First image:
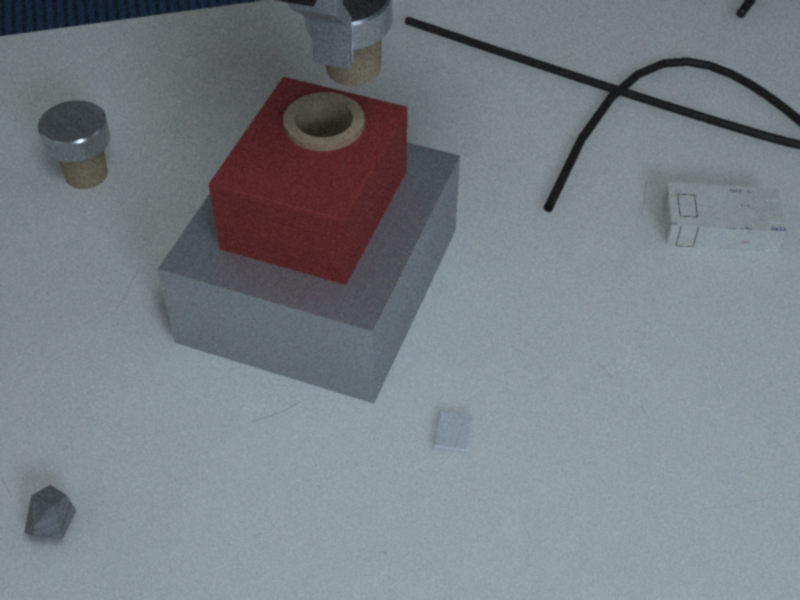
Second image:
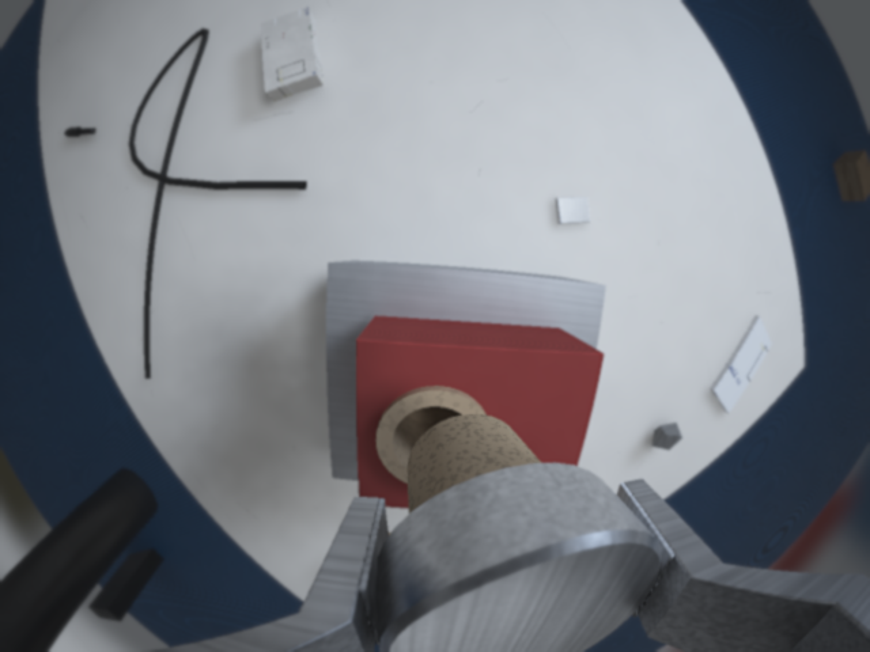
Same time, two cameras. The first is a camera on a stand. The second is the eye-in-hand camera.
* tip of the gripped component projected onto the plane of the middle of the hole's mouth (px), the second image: (451, 394)
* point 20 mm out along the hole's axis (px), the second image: (437, 481)
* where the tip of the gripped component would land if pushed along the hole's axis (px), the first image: (355, 132)
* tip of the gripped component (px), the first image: (353, 66)
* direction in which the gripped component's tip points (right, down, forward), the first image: [0.04, 0.57, 0.82]
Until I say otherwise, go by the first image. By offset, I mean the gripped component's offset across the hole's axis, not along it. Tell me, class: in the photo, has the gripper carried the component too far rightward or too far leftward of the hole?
It has carried it too far rightward.
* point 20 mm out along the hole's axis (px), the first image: (321, 83)
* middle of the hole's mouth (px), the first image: (323, 118)
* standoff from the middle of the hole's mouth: 37 mm
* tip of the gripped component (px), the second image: (465, 465)
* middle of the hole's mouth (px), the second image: (434, 443)
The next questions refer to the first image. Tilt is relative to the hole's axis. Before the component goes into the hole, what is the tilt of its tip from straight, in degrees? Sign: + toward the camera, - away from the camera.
-6°
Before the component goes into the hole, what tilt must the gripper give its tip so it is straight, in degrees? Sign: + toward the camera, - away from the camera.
+6°
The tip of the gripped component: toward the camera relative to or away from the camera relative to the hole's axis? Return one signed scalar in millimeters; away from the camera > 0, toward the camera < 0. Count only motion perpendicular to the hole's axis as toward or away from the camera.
-11
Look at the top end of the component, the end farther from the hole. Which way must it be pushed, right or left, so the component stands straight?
Right
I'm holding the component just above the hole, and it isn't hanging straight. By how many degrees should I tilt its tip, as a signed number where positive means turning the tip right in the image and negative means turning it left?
-3°
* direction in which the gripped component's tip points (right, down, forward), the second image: [-0.14, -0.22, 0.97]
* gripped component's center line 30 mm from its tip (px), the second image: (512, 581)
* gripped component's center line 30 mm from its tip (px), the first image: (348, 12)
